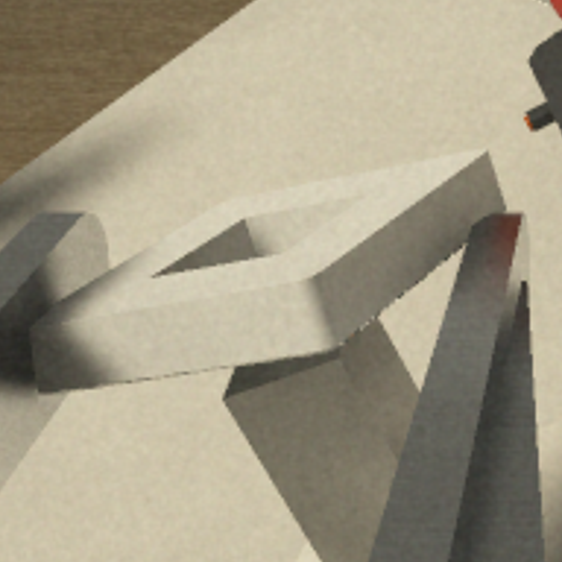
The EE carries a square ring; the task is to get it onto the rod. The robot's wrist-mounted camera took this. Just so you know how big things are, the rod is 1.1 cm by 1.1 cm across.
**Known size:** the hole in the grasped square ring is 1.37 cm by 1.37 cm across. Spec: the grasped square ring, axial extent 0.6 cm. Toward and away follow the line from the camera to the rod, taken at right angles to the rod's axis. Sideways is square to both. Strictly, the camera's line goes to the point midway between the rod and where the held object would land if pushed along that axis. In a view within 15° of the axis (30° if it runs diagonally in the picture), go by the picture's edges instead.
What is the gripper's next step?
Tilt the square ring's tail end 10° left and 10° towards the camera, pivoting on its lower end. Roll it 16° counterclockwise, as seen from its tail end. Move the square ring 1.1 mm left and 2.5 mm away from the camera. Then slide it straight on.

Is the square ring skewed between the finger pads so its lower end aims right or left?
Right

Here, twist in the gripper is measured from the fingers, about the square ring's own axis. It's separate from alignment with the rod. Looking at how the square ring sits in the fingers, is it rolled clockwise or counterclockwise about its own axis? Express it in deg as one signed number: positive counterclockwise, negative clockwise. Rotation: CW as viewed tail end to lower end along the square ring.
-21

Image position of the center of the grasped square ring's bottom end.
(284, 299)

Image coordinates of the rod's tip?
(293, 341)

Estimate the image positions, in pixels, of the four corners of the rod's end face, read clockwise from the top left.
(251, 325), (361, 286), (338, 358), (221, 399)

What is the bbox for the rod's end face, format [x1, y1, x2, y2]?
[221, 286, 361, 399]

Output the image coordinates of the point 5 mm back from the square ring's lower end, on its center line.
(265, 244)

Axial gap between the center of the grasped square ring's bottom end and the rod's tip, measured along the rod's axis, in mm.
5.0 mm

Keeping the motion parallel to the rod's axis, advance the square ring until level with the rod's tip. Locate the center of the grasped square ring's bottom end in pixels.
(311, 345)
